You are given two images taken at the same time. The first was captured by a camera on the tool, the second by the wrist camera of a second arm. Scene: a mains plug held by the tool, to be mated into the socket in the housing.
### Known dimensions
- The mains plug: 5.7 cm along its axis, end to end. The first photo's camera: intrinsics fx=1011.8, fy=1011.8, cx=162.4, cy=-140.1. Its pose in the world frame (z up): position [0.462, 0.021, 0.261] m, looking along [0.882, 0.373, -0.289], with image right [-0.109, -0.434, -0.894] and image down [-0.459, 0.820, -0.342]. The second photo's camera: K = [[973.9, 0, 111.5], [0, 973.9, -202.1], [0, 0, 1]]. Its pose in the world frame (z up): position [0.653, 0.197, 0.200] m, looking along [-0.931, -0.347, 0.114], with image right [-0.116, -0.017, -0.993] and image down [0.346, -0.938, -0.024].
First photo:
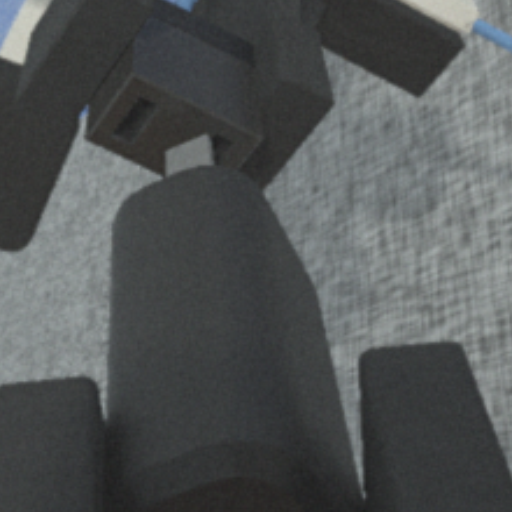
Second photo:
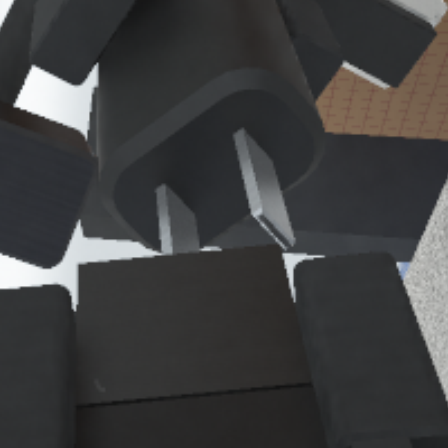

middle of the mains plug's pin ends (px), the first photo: (207, 179)
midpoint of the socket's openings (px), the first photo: (173, 140)
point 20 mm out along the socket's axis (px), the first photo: (173, 245)
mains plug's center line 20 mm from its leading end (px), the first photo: (218, 282)
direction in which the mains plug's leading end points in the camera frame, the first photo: [-0.02, -0.34, 0.94]
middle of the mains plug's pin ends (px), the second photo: (229, 260)
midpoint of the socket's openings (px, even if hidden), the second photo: (183, 299)
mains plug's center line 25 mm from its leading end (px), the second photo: (205, 130)
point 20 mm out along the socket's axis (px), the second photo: (169, 171)
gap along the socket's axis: 4.5 mm
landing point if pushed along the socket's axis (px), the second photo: (235, 293)
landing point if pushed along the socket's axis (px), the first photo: (206, 157)
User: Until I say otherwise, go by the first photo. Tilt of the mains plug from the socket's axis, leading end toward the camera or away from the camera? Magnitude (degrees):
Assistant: 4° away
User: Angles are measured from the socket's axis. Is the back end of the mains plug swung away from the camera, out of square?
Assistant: No
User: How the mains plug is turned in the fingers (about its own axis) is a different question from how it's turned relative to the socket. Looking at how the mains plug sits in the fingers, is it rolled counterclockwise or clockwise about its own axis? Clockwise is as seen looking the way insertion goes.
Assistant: counterclockwise
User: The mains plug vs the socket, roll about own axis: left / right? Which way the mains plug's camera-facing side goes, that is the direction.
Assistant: right
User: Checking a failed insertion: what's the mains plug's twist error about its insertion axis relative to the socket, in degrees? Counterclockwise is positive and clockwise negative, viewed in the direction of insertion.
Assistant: -33°
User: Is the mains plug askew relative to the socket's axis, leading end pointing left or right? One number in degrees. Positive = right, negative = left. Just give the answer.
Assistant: -2
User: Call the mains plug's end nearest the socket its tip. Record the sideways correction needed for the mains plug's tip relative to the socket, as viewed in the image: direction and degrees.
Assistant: Right, 2°
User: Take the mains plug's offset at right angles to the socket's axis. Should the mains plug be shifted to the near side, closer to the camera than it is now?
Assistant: Yes
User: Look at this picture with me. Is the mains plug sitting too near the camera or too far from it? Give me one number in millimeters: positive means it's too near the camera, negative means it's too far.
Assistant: -3.2 mm
